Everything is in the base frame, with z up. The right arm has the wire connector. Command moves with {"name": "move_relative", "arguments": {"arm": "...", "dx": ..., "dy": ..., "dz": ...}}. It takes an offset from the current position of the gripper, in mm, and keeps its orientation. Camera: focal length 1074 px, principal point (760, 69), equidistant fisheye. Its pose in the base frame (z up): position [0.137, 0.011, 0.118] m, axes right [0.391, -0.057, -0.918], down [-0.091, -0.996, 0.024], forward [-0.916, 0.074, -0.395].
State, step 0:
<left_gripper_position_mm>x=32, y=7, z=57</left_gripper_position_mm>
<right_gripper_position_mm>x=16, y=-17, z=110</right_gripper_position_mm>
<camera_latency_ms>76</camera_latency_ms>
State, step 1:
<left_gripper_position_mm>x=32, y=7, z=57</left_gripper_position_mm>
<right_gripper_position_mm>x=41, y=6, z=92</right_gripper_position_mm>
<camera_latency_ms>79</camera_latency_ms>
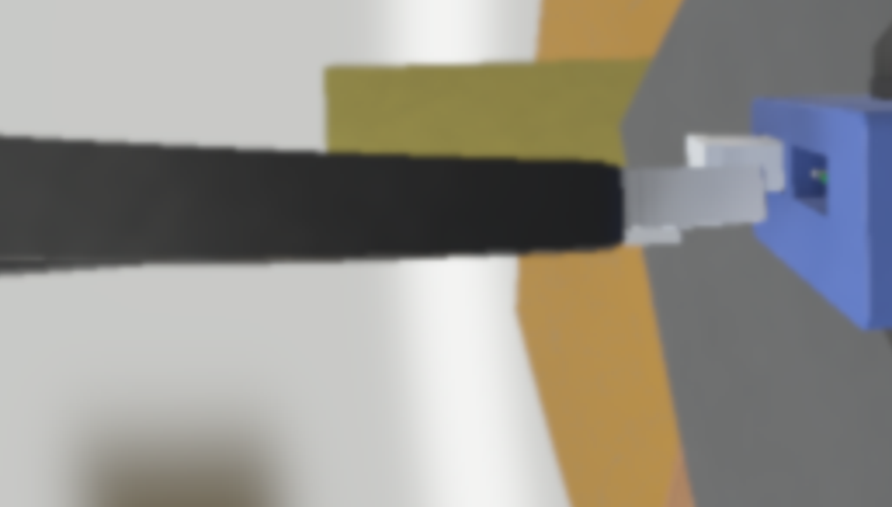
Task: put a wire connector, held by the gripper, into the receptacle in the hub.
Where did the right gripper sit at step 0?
x=16, y=-17, z=110

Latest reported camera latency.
79 ms
